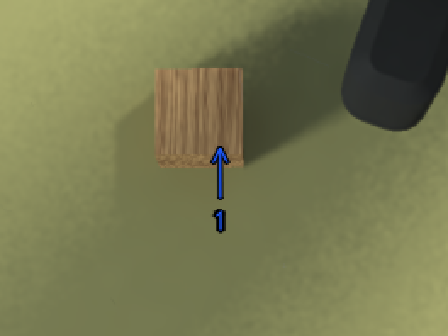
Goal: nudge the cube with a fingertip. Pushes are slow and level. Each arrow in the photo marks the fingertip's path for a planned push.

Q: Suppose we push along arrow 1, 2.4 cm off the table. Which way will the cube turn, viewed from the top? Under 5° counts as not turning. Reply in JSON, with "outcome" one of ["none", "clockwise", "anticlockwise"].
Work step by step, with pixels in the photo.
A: The push goes from (220, 197) to (220, 148).
In the photo, it goes mostly up.
The center of mass is at (200, 119).
The push's line passes right of the center of mass.
Pushing up, right of the center of mass, turns it counterclockwise.
Answer: {"outcome": "anticlockwise"}
